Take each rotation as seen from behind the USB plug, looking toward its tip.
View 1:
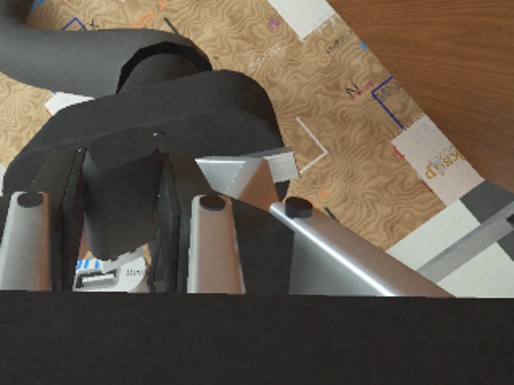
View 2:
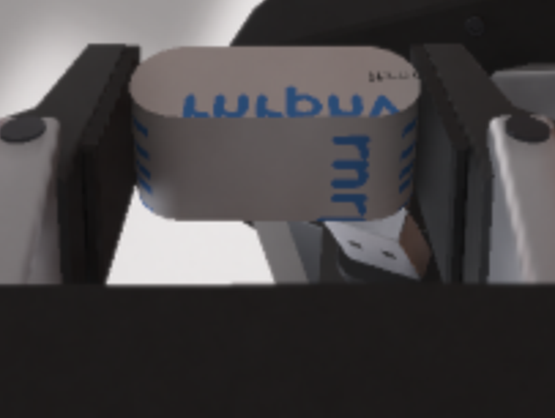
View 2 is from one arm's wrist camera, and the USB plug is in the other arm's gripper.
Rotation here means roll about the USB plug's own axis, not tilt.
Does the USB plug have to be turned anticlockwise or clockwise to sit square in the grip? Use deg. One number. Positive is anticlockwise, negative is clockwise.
-25
